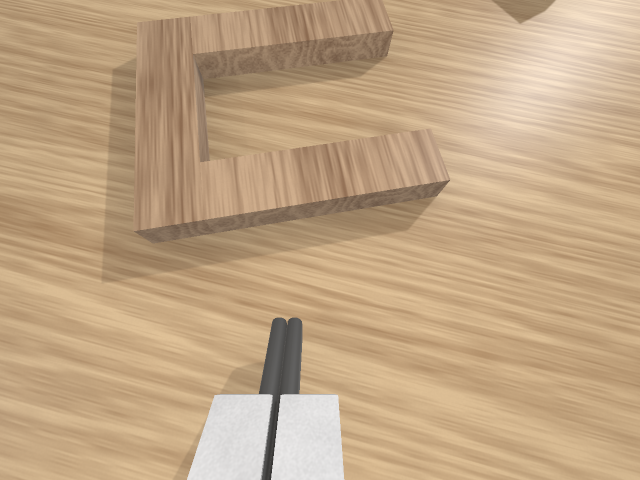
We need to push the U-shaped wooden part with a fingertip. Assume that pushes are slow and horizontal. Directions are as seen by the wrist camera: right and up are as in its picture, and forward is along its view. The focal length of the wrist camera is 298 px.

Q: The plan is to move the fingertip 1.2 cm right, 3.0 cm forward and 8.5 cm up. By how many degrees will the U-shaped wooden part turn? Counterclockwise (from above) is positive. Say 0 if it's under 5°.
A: 15

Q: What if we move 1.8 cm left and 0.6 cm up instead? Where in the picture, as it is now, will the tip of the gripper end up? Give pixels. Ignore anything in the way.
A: [239, 313]
